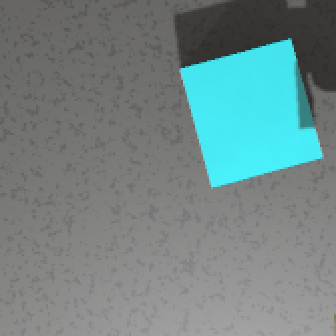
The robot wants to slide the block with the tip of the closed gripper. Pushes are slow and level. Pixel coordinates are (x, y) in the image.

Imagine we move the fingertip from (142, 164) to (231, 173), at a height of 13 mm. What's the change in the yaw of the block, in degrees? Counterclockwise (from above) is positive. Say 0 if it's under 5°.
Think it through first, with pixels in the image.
In the image, it goes mostly right.
The center of mass is at (249, 111).
The push's line passes below the center of mass.
Pushing right, below the center of mass, turns it counterclockwise.
Answer: 37
